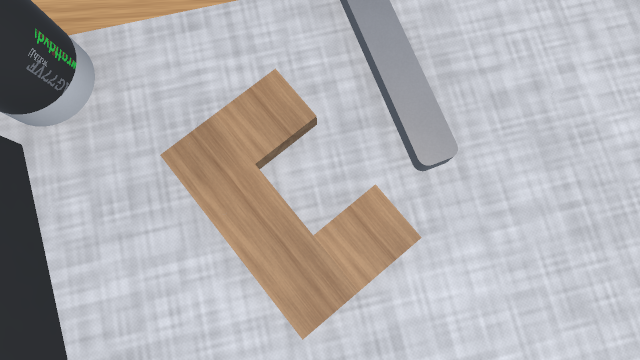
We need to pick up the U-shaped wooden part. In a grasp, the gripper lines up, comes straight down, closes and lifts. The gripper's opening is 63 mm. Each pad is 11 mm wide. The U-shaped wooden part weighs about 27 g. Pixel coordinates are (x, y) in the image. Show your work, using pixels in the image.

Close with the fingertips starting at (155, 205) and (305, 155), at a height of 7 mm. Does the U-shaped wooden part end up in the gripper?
Way in: clear.
The fingers overlap it by 3 mm from their tips.
Width at the pads: 36 mm
Once gripped, the pads press on it about 20° from head-on.
Weight: about 27 g
Center of mass: (281, 203), 22 mm horizontally from the middle of where it's gripped
The pads can hold that.
Answer: Yes.
